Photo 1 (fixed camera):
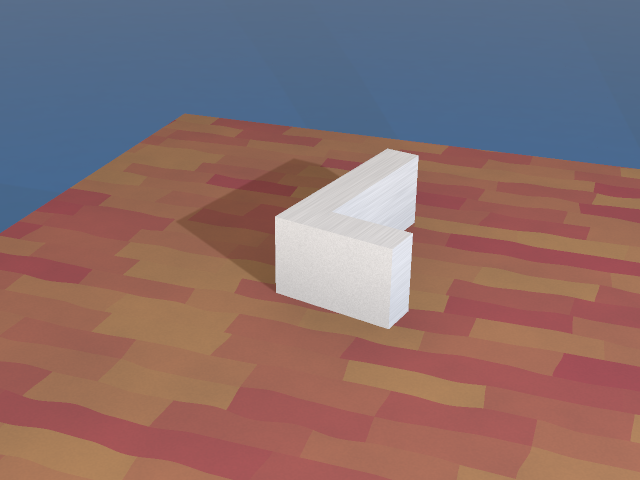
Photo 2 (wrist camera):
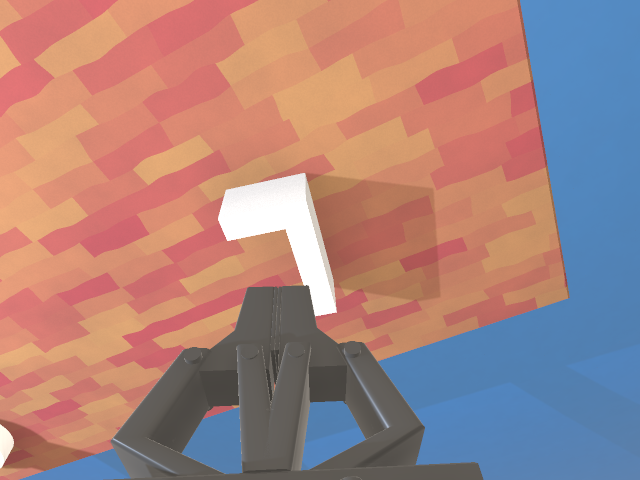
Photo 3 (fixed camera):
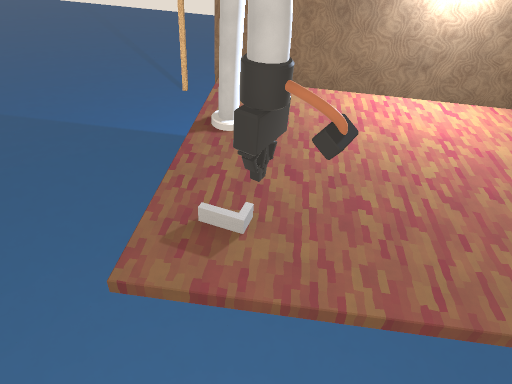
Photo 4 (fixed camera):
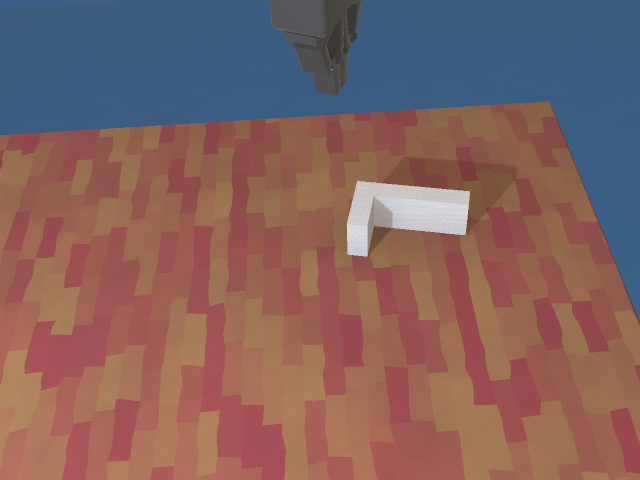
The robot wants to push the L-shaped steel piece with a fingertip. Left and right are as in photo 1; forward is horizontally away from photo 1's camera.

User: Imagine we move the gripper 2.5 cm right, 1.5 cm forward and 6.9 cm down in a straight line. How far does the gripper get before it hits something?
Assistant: All the way
